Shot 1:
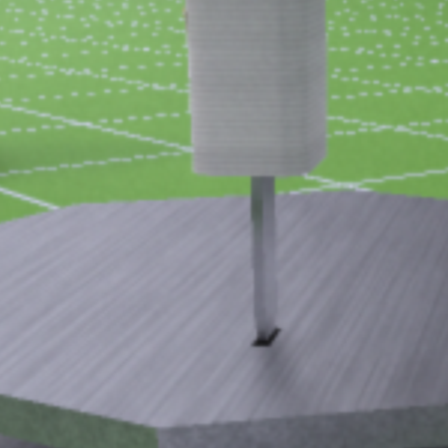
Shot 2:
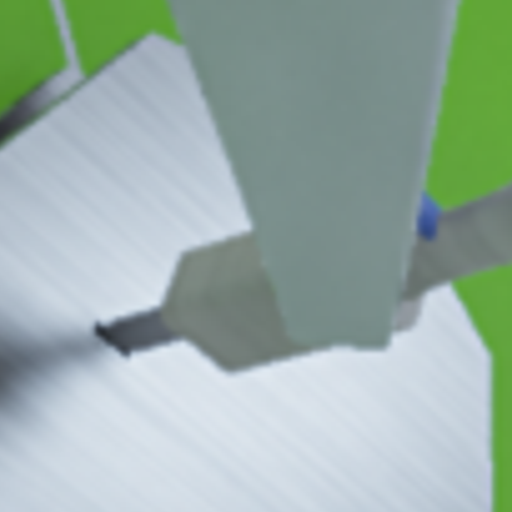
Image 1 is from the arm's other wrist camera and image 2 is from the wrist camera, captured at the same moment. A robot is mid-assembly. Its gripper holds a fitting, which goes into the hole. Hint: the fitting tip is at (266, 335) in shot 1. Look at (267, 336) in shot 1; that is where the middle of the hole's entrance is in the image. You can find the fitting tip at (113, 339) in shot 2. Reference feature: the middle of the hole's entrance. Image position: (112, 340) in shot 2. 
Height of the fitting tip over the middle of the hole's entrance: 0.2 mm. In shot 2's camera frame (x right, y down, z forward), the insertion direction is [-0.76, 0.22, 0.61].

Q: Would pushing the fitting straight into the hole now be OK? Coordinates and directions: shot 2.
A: Yes. It's lined up and straight, so slide it straight in.
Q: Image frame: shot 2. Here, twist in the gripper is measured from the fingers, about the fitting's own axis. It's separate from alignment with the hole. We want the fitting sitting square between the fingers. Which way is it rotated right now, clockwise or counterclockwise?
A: Right now it's rotated clockwise, by 10°.
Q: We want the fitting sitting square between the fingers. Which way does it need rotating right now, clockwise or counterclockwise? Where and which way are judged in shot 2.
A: It needs rotating counterclockwise, by 10°.
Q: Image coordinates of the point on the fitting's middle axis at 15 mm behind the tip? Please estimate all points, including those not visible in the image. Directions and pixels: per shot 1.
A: (262, 160)
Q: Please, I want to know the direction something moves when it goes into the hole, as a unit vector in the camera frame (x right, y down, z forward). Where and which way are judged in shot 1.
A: [0.01, 0.92, 0.38]
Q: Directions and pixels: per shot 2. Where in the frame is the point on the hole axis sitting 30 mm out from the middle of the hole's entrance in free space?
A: (316, 283)
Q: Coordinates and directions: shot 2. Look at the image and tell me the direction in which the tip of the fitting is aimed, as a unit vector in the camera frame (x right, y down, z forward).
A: [-0.76, 0.22, 0.61]
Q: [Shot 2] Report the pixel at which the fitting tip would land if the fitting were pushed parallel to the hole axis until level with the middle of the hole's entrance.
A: (112, 340)
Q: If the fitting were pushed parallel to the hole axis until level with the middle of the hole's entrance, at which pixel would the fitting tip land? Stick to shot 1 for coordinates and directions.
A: (267, 336)
